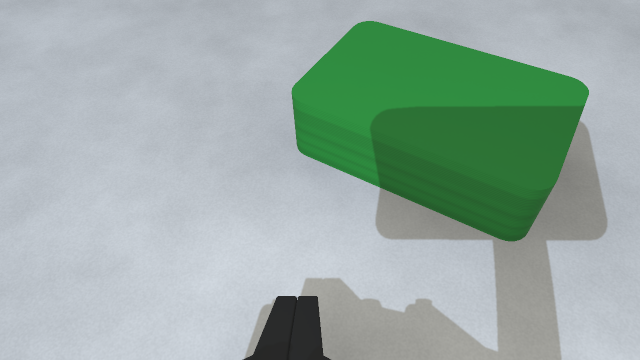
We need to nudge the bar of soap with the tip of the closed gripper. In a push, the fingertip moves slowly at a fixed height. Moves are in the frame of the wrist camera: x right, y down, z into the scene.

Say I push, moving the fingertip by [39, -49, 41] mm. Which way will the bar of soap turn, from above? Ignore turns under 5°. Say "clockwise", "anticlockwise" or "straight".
straight
